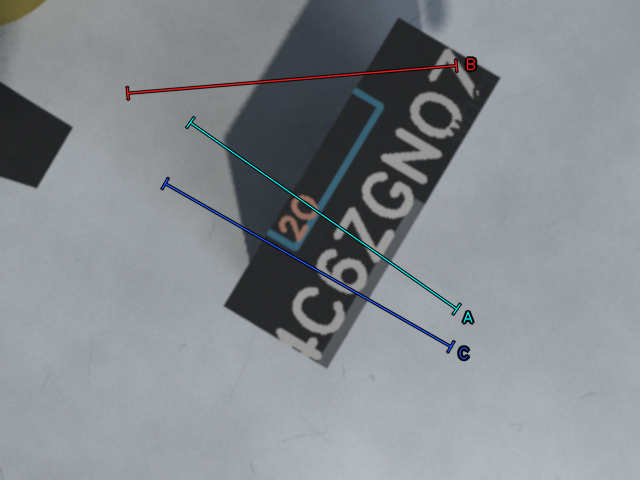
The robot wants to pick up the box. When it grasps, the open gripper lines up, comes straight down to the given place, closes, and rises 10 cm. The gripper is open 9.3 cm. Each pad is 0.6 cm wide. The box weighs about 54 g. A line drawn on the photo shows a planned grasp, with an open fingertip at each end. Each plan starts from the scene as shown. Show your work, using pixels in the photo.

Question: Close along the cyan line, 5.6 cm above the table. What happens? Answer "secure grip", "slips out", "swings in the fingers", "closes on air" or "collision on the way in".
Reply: Open fingertips: (190, 122) and (456, 309)
Way in: clear.
The fingers overlap it by 3.9 cm from their tips.
Width at the pads: 2.9 cm
Once gripped, the pads press on it head-on.
Weight: about 54 g
Center of mass: (353, 209), 0.7 cm horizontally from the middle of where it's gripped
The pads can hold that.
Answer: secure grip

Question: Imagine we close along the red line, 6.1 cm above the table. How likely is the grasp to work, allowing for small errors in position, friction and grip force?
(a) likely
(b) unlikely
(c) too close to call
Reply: Open fingertips: (127, 93) and (456, 65)
Way in: clear.
The fingers overlap it by 3.5 cm from their tips.
They only catch its edge, so the first finger pushes it aside.
Answer: b
